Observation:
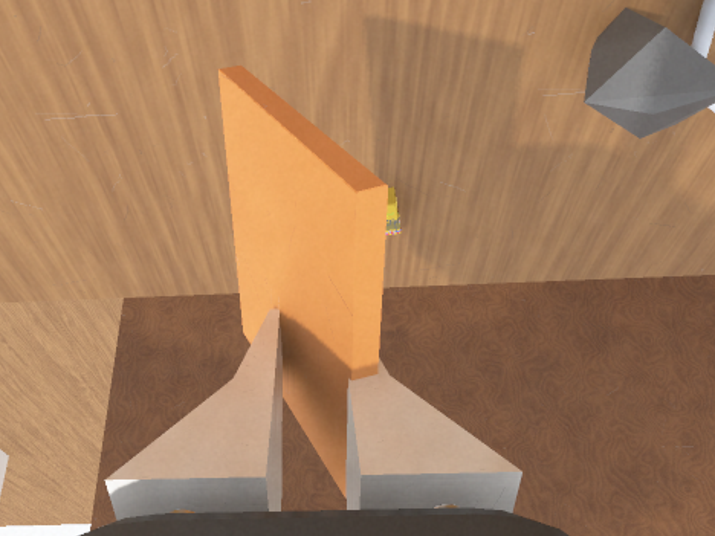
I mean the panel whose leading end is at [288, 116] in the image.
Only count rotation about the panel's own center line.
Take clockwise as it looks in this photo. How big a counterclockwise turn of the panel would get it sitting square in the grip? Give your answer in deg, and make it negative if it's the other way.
-24
